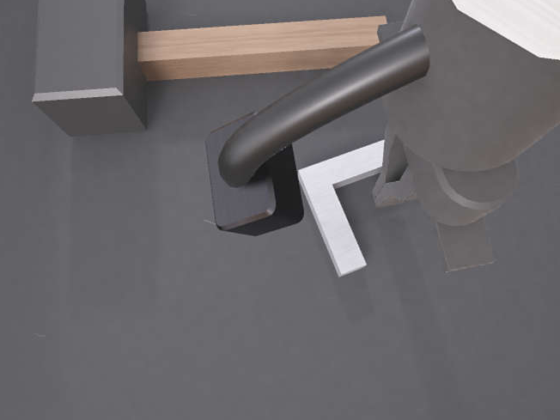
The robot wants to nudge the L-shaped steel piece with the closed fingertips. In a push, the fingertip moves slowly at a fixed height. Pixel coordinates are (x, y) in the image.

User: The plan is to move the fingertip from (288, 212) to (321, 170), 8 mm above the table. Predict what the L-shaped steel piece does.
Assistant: It slides, and turns clockwise by about 15° (seen from above).
